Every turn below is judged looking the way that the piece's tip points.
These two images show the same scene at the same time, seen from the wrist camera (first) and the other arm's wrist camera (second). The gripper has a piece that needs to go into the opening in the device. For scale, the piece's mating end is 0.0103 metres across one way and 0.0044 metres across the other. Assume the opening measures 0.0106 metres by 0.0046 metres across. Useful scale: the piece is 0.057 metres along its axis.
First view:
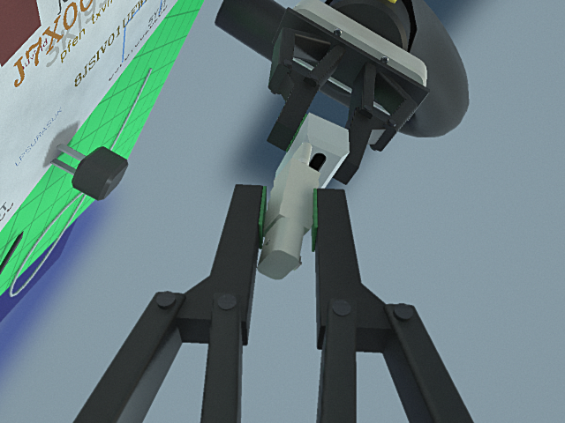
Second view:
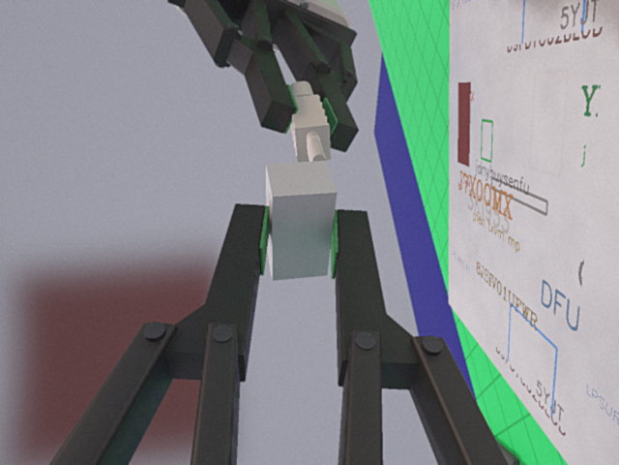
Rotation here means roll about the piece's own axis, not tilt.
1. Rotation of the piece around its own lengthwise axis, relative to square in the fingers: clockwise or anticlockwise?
clockwise
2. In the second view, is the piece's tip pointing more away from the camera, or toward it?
toward
